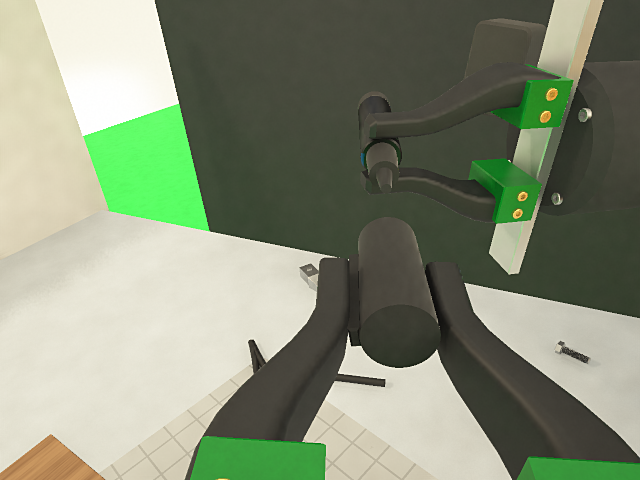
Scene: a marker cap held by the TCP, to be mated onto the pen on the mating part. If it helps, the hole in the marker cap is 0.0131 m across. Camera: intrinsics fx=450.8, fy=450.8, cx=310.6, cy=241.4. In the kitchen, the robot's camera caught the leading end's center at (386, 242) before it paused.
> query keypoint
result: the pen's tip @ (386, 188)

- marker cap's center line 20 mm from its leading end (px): (391, 279)
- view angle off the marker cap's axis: 28°
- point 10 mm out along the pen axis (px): (388, 202)
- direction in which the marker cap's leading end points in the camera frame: [0.08, -0.46, 0.88]

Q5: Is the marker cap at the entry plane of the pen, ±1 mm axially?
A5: no
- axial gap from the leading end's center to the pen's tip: 27.5 mm
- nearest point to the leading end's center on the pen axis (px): (392, 231)
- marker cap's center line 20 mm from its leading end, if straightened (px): (392, 285)
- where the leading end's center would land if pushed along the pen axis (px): (381, 199)

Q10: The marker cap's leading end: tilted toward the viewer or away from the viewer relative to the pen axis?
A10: away

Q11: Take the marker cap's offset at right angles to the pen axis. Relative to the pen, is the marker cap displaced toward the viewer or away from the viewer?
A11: Away from the viewer

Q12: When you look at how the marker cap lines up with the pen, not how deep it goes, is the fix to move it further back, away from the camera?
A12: No
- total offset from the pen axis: 4.2 mm
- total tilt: 5°
